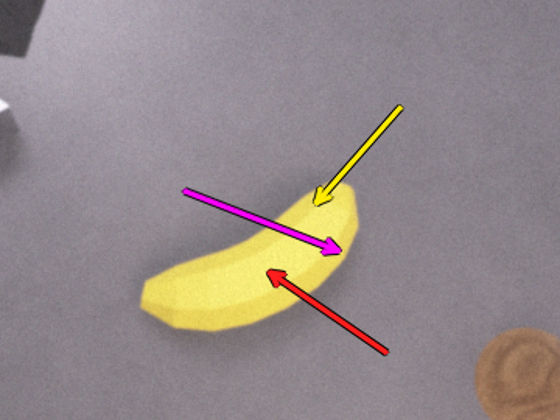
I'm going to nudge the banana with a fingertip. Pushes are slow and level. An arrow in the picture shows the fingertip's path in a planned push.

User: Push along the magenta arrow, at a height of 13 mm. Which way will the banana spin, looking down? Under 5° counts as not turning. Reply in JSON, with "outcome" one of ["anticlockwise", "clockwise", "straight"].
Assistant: {"outcome": "clockwise"}
